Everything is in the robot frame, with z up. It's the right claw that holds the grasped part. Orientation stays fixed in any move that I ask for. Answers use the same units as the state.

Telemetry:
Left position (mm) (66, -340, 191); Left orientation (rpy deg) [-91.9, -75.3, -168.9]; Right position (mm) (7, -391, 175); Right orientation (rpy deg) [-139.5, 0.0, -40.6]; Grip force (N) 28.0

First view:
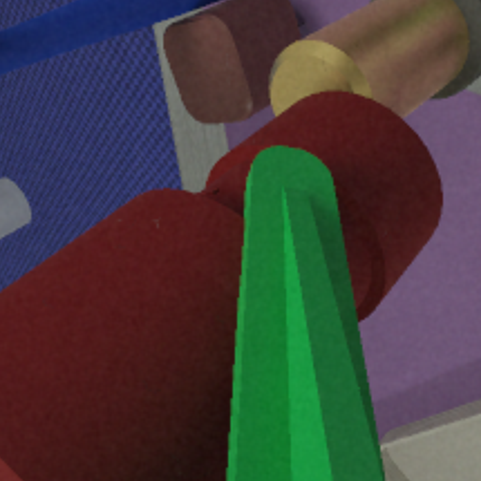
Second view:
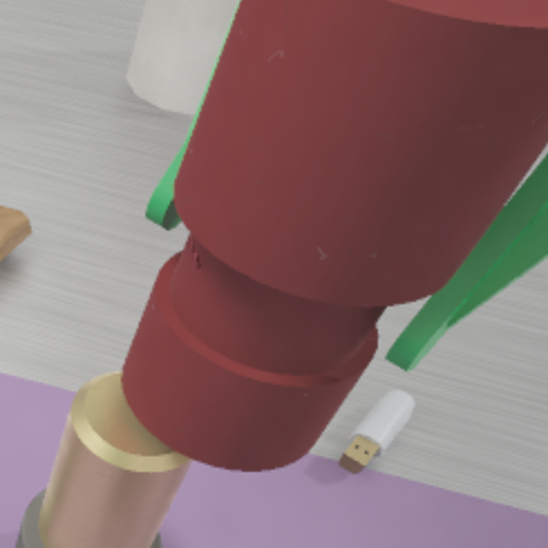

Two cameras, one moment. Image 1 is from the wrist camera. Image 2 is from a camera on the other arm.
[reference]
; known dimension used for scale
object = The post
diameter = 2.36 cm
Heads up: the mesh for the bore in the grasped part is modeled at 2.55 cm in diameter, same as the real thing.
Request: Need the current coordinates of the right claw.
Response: (7, -391, 175)

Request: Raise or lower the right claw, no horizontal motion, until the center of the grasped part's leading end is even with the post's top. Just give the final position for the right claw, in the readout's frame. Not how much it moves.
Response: (7, -391, 174)

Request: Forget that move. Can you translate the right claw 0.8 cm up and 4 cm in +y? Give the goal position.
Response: (7, -351, 183)

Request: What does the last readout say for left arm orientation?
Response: [-91.9, -75.3, -168.9]
